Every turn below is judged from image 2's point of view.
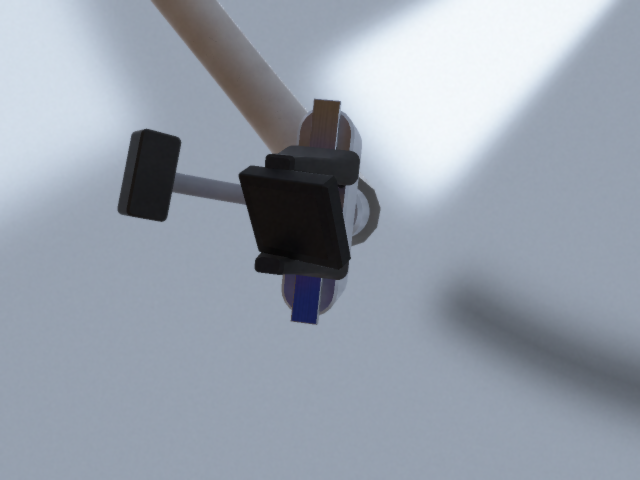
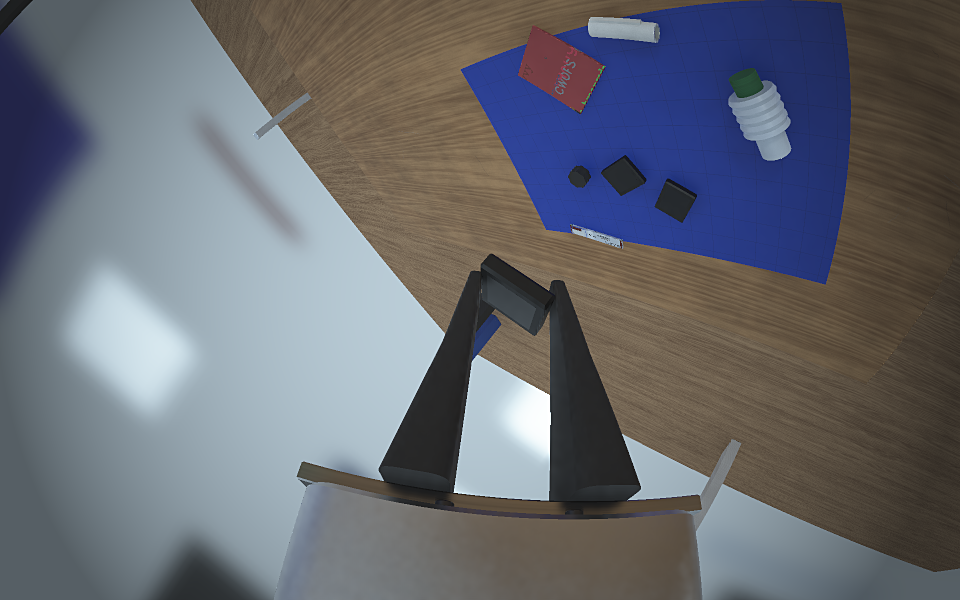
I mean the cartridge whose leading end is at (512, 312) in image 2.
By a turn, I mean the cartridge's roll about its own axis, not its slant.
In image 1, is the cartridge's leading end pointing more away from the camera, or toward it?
Toward

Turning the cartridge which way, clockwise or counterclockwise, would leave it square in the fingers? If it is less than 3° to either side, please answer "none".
Counterclockwise
